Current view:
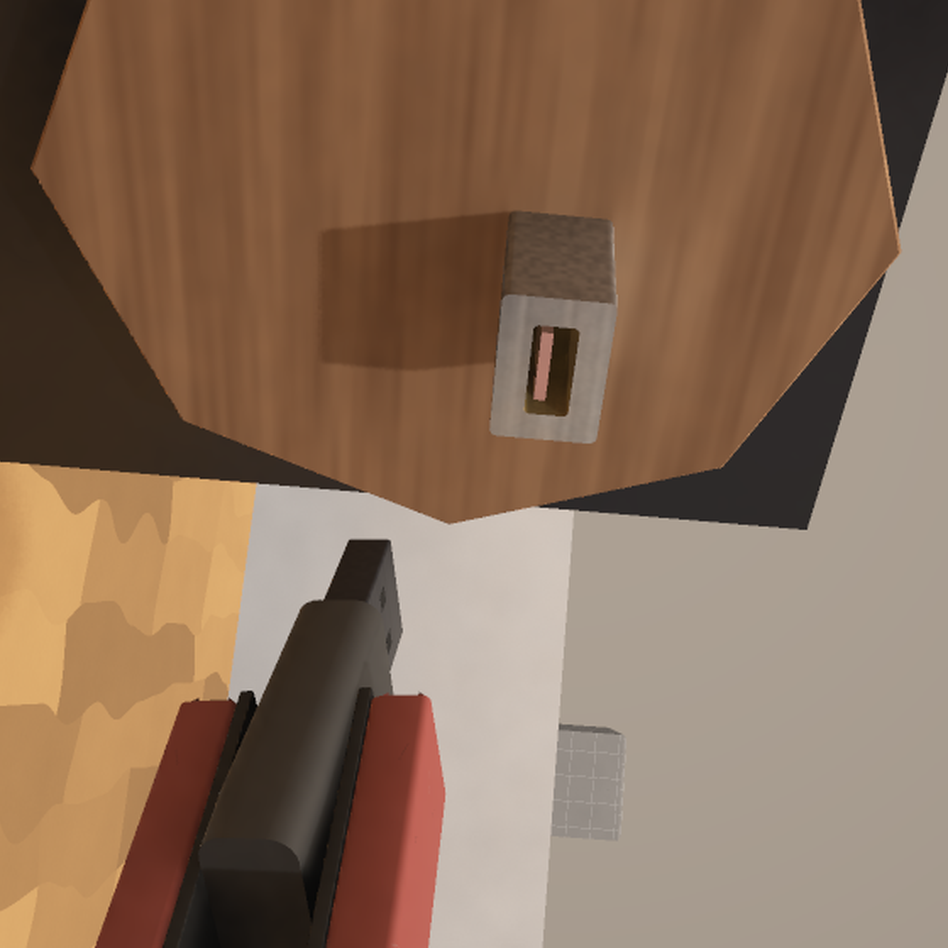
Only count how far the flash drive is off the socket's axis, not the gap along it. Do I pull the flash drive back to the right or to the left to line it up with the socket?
right
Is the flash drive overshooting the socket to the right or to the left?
left
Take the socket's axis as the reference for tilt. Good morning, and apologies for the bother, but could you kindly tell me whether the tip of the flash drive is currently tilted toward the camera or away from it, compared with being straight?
Away
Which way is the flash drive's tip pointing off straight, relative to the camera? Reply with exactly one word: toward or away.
away
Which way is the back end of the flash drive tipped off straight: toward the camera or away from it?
The back end is tipped toward the camera.
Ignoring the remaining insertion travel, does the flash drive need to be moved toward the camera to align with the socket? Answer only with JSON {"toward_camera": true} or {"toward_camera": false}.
{"toward_camera": true}
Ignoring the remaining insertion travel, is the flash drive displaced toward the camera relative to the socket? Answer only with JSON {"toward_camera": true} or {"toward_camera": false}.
{"toward_camera": false}
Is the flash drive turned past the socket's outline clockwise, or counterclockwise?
counterclockwise
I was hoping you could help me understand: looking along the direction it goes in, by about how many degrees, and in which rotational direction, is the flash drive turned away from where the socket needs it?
9.8° counterclockwise
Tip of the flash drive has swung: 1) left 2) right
2
